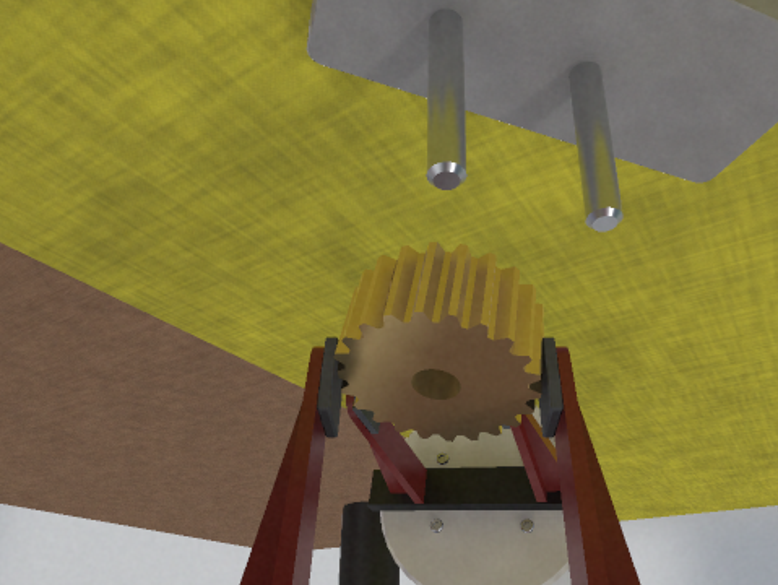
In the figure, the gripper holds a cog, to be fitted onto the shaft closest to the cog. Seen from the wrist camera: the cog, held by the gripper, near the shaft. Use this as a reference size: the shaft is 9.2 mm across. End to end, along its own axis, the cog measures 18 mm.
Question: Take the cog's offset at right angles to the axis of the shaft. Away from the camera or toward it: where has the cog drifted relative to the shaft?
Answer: Away from it

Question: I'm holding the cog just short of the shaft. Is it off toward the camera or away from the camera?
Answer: It's off away from the camera.

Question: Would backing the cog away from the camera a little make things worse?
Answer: Yes

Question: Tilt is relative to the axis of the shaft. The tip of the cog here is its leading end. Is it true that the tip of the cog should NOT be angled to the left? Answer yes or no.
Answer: no

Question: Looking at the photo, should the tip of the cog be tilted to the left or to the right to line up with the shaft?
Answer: To the left.

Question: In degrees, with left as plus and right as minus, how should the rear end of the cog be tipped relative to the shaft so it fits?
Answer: -7°

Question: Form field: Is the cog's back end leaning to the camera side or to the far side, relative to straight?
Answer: The back end leans 14° to the camera side.

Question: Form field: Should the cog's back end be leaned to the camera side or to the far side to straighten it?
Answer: The back end should be leaned 14° to the far side.
